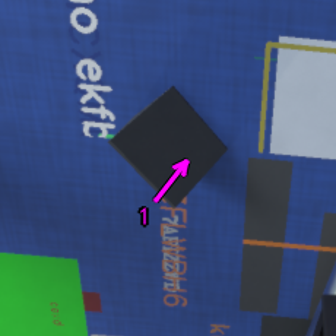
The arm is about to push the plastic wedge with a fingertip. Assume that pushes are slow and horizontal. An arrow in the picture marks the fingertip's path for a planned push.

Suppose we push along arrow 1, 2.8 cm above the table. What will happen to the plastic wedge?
It slides, and turns counterclockwise by about 45° (seen from above).
